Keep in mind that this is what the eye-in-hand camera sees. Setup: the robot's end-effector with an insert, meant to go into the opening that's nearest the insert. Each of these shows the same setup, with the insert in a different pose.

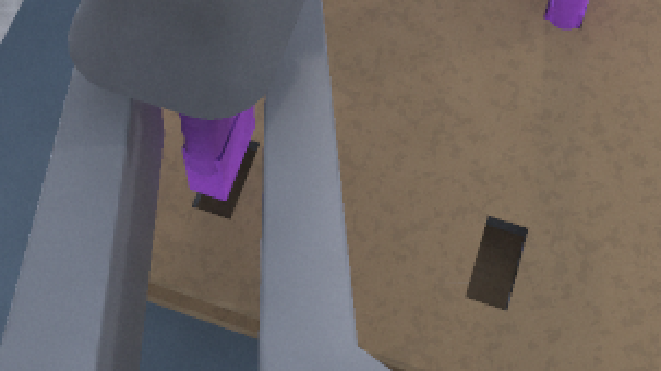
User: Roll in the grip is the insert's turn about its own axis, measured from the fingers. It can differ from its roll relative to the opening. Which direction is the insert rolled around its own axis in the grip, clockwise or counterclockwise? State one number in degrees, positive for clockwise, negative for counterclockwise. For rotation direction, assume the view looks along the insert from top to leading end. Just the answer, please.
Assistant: 19.0
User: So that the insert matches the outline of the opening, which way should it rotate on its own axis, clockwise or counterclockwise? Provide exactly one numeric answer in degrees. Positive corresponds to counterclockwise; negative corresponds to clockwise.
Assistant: 0.0
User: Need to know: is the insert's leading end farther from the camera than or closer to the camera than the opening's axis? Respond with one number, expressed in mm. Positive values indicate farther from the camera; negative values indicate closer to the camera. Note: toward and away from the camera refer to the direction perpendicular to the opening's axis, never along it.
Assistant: 0
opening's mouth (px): [226, 174]
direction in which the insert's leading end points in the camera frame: [0.00, 0.48, 0.88]

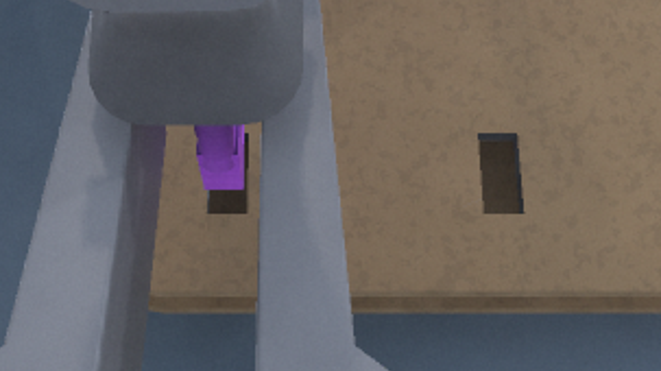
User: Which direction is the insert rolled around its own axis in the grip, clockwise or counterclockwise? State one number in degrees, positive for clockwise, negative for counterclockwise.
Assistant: 0.0
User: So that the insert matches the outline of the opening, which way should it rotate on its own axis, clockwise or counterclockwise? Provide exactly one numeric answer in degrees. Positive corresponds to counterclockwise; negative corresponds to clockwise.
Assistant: 0.0
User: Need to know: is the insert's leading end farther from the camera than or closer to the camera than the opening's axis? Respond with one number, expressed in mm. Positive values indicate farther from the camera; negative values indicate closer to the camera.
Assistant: 0
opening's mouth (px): [228, 172]
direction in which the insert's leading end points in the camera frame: [0.01, 0.43, 0.90]

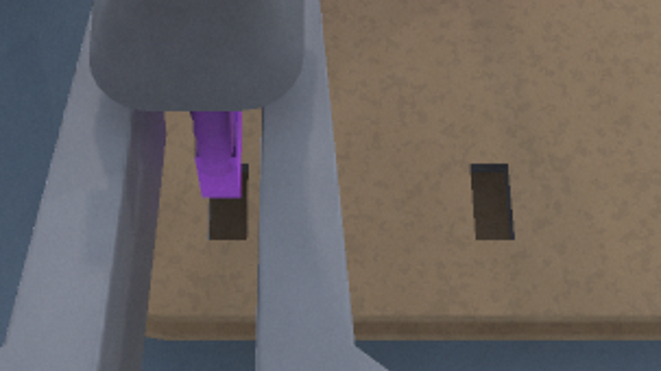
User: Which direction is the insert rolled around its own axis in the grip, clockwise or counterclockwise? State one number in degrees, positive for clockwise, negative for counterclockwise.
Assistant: 0.0
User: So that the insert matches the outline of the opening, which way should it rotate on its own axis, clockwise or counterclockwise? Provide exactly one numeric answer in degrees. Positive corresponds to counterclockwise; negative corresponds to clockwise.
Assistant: 0.0
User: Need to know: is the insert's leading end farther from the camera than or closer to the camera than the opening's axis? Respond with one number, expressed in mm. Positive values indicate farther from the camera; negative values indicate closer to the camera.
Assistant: 0
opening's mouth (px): [228, 201]
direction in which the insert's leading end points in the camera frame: [0.00, 0.48, 0.88]

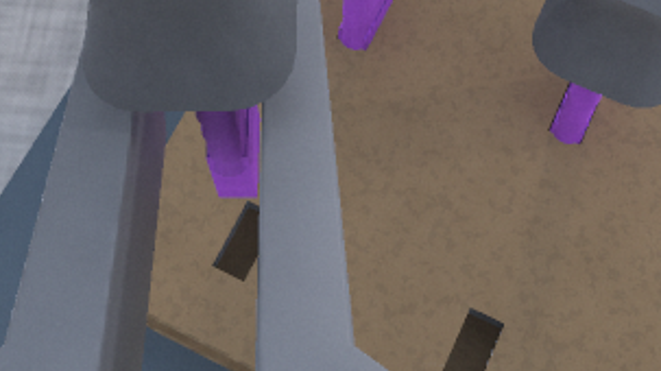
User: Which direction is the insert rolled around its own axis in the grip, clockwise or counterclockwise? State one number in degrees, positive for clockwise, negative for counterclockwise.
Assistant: 1.1
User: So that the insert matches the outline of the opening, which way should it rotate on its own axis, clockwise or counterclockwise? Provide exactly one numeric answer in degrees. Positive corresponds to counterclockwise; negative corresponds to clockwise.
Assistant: -25.7
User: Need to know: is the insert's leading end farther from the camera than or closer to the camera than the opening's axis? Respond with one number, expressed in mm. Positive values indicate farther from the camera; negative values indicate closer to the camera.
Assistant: 1
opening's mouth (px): [245, 240]
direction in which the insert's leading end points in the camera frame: [0.07, 0.48, 0.88]

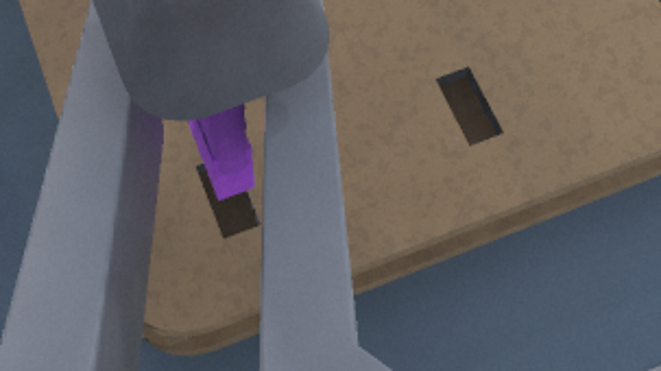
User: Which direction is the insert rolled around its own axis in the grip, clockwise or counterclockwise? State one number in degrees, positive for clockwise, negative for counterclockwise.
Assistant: -21.7
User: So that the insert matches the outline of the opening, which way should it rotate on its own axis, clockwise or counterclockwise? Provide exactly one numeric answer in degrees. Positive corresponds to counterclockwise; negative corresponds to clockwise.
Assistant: 0.0
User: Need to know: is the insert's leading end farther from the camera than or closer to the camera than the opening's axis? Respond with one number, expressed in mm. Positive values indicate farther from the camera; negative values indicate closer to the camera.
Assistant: 0
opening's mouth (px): [227, 195]
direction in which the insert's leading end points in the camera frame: [0.00, 0.48, 0.88]

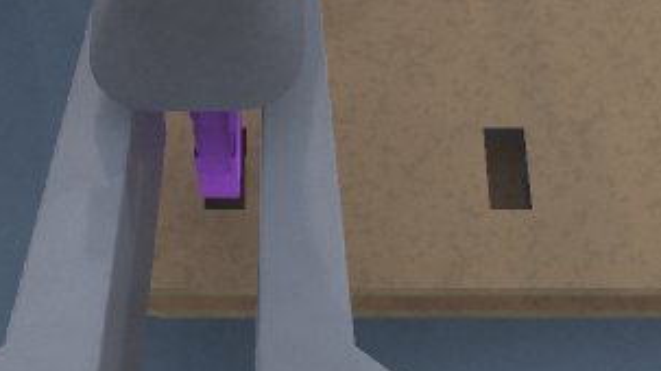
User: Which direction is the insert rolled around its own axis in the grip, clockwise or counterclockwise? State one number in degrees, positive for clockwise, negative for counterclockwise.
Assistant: 0.0
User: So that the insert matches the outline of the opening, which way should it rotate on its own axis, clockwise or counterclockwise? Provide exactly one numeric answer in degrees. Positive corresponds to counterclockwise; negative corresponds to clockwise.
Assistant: 0.0
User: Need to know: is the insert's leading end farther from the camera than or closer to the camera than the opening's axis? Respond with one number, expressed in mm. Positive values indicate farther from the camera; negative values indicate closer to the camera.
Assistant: 0
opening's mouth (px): [224, 167]
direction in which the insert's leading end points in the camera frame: [0.00, 0.48, 0.88]

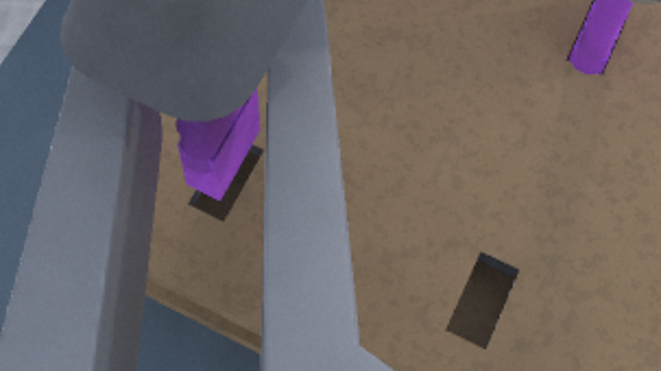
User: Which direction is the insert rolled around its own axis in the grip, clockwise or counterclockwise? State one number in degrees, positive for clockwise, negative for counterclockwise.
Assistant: 26.8
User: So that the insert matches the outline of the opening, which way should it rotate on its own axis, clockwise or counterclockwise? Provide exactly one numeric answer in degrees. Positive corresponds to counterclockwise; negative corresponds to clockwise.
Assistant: 0.0
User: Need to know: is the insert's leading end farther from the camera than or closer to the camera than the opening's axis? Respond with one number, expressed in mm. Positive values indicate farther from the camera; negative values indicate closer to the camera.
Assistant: 0
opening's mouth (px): [226, 176]
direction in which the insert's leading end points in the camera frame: [0.00, 0.48, 0.88]

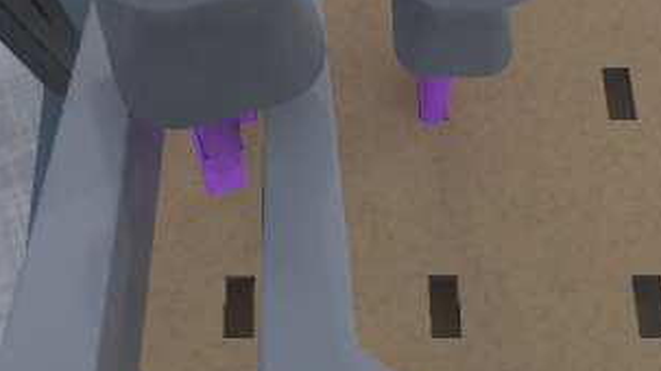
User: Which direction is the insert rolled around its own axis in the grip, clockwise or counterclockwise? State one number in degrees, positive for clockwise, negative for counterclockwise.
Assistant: -16.7
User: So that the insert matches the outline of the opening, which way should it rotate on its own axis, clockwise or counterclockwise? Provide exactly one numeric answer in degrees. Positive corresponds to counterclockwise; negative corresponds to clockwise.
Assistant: -16.8
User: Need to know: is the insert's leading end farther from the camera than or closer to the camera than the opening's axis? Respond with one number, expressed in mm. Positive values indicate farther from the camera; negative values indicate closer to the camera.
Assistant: 0
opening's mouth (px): [239, 306]
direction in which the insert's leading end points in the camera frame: [-0.02, 0.44, 0.90]
